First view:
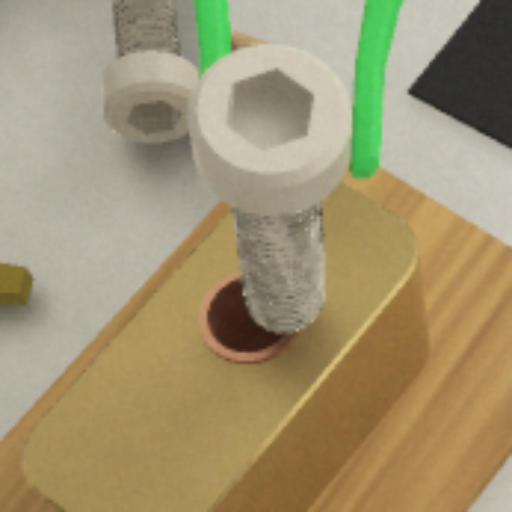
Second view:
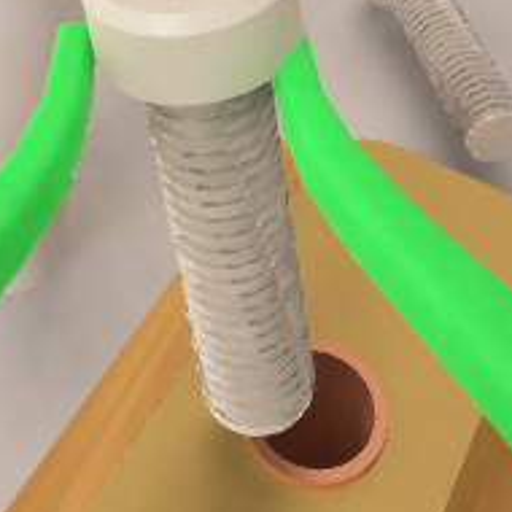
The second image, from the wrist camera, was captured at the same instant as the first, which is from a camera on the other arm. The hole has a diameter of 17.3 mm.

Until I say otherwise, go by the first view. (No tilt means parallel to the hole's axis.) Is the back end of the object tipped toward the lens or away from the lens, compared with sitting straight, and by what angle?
Toward the lens, 7°

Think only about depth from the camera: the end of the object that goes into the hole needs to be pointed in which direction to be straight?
Toward the camera

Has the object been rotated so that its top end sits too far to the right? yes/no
yes

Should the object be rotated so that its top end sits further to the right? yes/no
no

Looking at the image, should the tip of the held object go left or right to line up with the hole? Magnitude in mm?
Left, 7.6 mm

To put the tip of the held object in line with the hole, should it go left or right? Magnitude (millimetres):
Left, 7.6 mm
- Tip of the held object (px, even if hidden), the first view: (284, 297)
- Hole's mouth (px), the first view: (249, 314)
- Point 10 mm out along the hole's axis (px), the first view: (241, 290)
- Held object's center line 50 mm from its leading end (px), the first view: (275, 177)
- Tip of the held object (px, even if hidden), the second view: (259, 385)
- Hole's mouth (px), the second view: (314, 407)
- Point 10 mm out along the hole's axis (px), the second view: (316, 363)
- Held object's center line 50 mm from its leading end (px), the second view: (211, 104)
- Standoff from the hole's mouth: 6.4 mm
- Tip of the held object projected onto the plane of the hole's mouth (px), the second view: (258, 412)
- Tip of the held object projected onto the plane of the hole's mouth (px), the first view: (289, 312)
